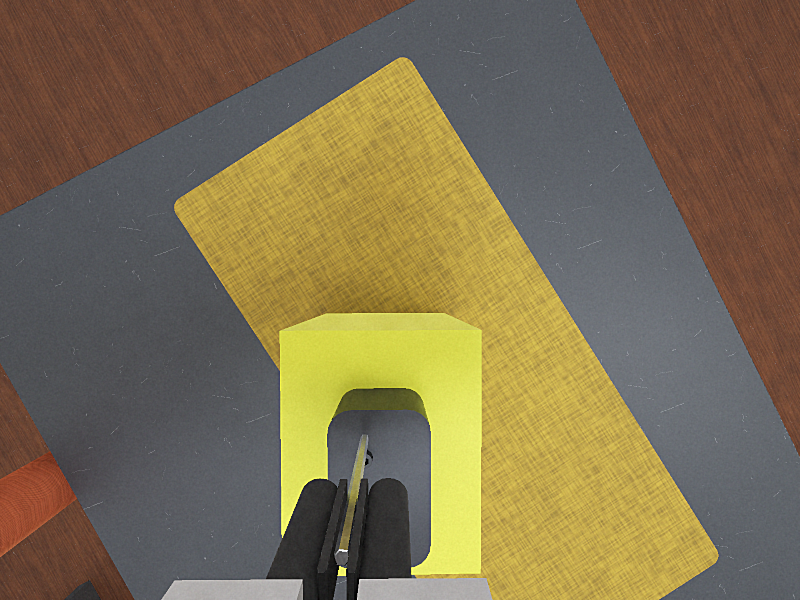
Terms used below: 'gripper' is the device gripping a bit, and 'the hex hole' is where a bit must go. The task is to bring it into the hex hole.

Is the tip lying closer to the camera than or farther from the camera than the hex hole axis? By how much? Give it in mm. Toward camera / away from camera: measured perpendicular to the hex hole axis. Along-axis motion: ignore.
9.2 mm closer
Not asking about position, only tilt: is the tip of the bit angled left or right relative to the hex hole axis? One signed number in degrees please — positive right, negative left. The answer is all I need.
0.0
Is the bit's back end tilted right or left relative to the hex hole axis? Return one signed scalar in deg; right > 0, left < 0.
0.0
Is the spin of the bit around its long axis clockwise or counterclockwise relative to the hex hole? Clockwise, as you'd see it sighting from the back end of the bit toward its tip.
counterclockwise
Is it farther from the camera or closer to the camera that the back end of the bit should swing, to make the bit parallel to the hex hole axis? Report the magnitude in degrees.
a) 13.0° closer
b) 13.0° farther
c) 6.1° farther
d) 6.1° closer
c
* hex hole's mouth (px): (364, 461)
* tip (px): (364, 438)
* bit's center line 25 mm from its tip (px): (360, 460)
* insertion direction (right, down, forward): [-0.02, -0.03, 1.00]
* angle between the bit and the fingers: 10.9°
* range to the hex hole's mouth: 15.7 cm
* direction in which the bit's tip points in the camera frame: [-0.04, 0.08, 1.00]
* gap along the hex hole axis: 1.1 mm
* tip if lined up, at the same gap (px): (364, 462)
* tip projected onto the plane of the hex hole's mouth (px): (364, 436)
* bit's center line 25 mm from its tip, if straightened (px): (358, 469)
